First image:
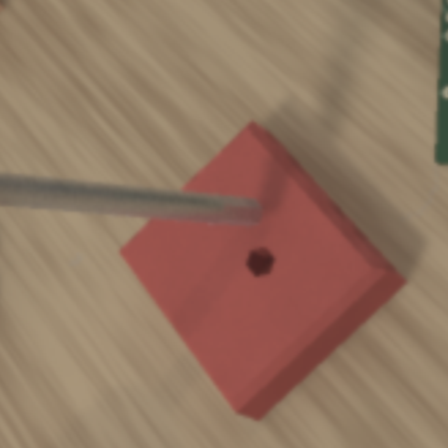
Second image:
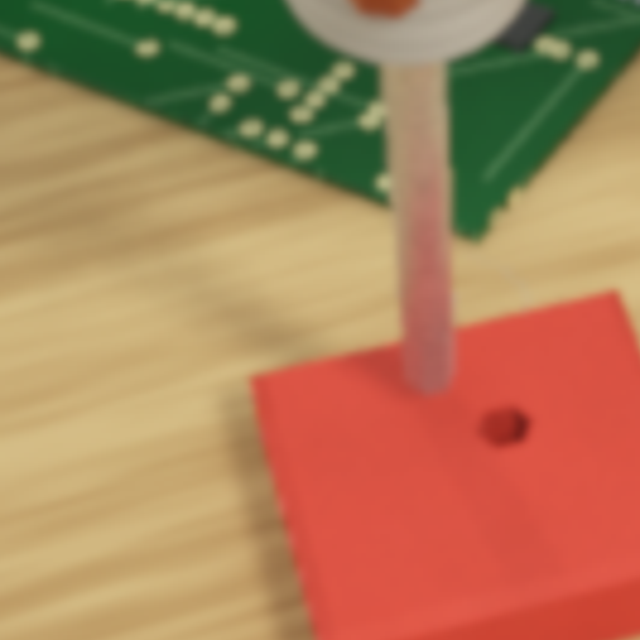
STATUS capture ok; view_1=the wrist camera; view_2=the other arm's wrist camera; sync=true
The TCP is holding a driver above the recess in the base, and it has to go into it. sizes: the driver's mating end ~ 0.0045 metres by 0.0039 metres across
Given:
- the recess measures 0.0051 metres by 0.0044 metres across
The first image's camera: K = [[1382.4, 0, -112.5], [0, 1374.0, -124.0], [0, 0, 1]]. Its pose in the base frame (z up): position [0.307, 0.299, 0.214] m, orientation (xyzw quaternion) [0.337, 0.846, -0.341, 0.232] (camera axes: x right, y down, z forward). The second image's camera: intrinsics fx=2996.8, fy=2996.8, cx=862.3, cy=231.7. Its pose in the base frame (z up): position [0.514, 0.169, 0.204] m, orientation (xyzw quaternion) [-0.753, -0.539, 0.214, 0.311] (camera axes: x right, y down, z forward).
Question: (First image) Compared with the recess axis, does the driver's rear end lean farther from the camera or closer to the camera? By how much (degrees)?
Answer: 5.9° farther
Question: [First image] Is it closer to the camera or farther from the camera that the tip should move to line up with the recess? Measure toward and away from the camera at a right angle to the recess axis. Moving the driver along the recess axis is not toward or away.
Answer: closer
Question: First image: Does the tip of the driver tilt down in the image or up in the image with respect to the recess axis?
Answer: up
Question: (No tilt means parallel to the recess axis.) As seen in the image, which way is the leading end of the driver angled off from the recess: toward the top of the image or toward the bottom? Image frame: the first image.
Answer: top
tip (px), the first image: [253, 212]
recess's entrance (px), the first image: [260, 261]
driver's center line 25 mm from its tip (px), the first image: [145, 202]
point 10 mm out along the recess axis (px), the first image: [231, 246]
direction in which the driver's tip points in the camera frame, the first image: [0.79, 0.20, 0.59]
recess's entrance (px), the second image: [504, 426]
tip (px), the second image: [430, 375]
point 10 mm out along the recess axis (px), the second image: [495, 347]
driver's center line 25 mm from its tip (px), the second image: [422, 234]
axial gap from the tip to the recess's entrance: 3.3 mm
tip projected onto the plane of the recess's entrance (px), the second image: [433, 400]
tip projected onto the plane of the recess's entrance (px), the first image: [262, 217]
